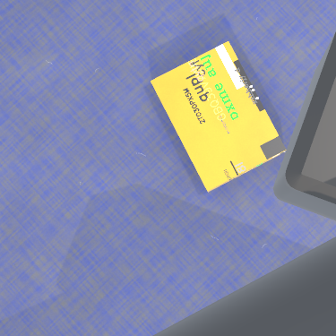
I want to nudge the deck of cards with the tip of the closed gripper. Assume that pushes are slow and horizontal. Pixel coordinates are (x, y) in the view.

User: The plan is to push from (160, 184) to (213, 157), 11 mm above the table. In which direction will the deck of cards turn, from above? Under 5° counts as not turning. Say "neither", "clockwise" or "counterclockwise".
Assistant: counterclockwise
